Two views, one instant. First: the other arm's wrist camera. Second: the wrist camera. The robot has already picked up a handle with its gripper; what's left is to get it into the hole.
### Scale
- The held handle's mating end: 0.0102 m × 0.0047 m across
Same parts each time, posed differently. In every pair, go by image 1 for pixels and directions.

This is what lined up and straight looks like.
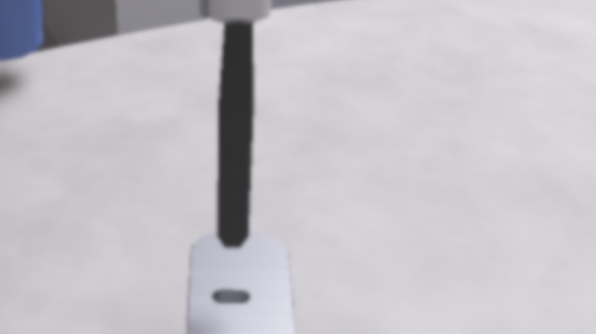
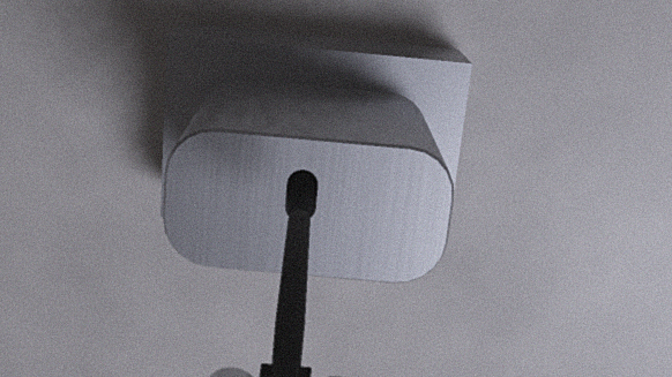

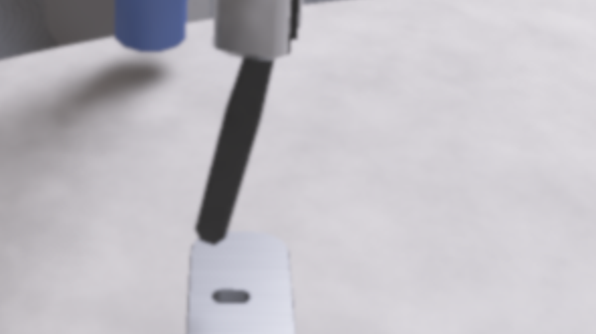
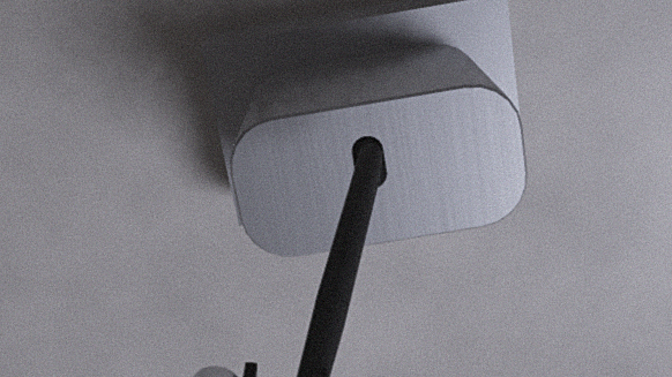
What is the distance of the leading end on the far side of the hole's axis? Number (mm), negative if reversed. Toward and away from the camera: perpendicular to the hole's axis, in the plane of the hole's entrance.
0.7
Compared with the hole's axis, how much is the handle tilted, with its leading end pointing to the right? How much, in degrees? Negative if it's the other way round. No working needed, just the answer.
-10
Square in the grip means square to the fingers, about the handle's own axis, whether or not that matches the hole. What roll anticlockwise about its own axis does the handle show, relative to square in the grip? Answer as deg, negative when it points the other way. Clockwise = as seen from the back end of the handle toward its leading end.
1
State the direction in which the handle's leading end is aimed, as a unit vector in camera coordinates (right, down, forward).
[-0.19, 0.53, 0.82]

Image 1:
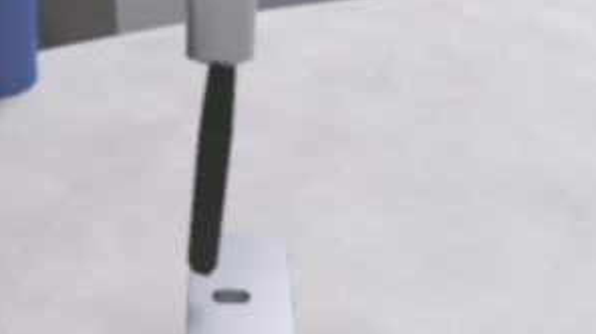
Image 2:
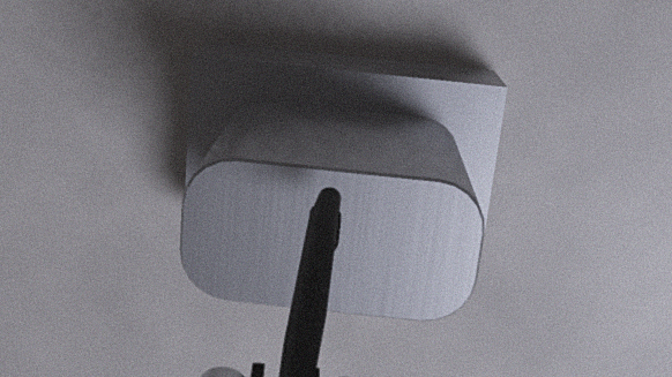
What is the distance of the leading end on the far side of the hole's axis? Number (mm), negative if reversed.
0.1
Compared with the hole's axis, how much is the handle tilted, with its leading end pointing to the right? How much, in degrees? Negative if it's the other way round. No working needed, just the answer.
-4
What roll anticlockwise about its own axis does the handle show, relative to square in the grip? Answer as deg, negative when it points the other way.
-17
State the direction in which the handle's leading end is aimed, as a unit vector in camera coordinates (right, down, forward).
[-0.09, 0.69, 0.72]
